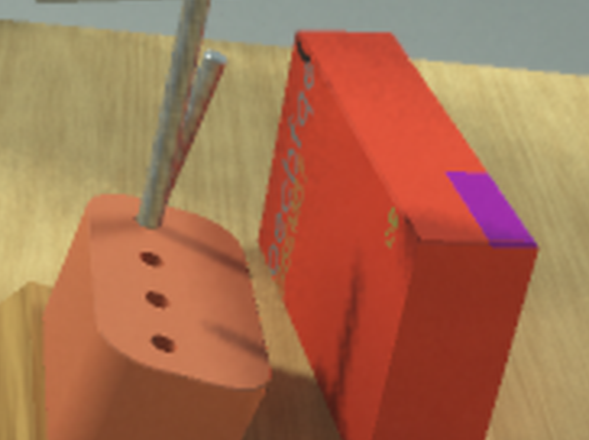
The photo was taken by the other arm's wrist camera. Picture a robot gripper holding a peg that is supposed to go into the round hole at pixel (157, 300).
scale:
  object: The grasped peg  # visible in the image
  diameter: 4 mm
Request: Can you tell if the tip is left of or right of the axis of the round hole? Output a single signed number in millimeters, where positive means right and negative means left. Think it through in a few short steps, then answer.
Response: Tip at [149, 224], round hole at [157, 300]
Gap along the axis ≈ 11.5 mm
Pushed straight in, it lands at [124, 283]
Its miss has a component of 37.3 px left
Scale that way ≈ 6.32 px/mm
Offset = 37.3 / 6.32 = 5.9 mm
Final answer: -5.9
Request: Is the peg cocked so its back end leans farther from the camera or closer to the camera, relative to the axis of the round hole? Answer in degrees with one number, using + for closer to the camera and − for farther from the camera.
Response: -2
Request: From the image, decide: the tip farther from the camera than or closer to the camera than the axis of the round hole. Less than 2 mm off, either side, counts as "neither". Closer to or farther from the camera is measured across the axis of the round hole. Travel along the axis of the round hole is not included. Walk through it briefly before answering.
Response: Tip at [149, 224], round hole at [157, 300]
Gap along the axis ≈ 11.5 mm
Pushed straight in, it lands at [124, 283]
Its miss has a component of 2.1 px farther from the camera
Scale that way ≈ 3.1 px/mm
Offset = 2.1 / 3.1 = 0.7 mm
Final answer: neither
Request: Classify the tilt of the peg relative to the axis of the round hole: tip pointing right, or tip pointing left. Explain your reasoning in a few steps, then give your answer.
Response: Tip at [149, 224]
30 mm back along its center line: [187, 45]
If it were straight, that would be at [219, 58]
The difference has a component of 34.6 px left
At about 6.78 px/mm, that's 34.6 / 6.78 = 5.1 mm
Its back end leans asin(5.1 / 30) = 10° that way, so its tip points right
Final answer: Right
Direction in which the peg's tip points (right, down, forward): [-0.14, 0.89, 0.43]
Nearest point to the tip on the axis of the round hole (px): [183, 241]
